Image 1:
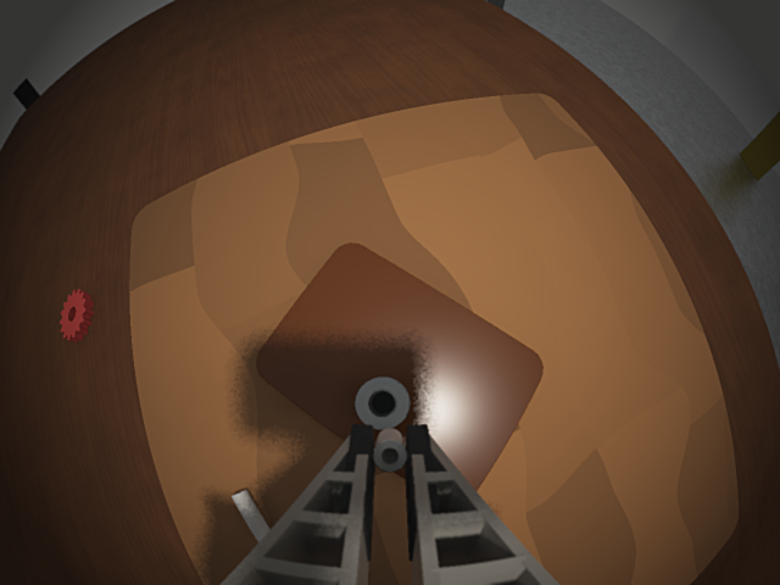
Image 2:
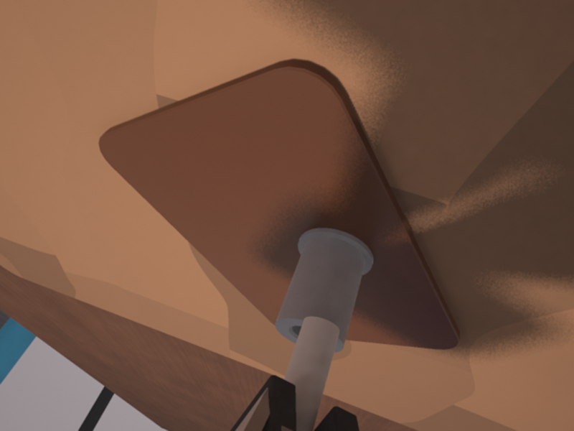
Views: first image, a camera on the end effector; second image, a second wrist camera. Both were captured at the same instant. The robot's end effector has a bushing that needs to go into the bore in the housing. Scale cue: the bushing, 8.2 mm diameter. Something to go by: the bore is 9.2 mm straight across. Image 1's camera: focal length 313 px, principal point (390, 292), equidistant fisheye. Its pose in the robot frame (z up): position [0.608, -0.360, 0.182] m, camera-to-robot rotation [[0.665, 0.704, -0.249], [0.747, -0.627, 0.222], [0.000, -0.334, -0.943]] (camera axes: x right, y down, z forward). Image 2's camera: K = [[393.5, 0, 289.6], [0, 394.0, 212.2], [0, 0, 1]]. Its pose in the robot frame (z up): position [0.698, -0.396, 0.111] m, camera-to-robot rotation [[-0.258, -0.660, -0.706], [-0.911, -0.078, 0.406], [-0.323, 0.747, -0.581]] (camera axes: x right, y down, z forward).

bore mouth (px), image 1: (381, 403)
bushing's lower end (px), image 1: (390, 440)
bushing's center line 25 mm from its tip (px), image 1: (390, 452)
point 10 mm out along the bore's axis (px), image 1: (381, 404)
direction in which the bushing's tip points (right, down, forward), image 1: [0.00, 0.33, 0.94]
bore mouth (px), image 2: (308, 336)
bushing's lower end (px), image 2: (321, 325)
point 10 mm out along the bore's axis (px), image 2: (295, 376)
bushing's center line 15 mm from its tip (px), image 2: (300, 394)
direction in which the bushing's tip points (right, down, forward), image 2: [0.32, -0.75, 0.58]
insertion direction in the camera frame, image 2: [0.32, -0.75, 0.58]
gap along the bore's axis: 1.3 mm
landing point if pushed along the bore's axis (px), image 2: (323, 320)
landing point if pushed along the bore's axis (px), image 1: (390, 439)

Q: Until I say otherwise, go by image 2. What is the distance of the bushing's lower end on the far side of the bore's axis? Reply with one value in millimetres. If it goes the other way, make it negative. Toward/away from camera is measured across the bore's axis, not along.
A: -12.4

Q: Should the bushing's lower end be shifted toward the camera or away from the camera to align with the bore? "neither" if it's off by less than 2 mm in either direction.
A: away
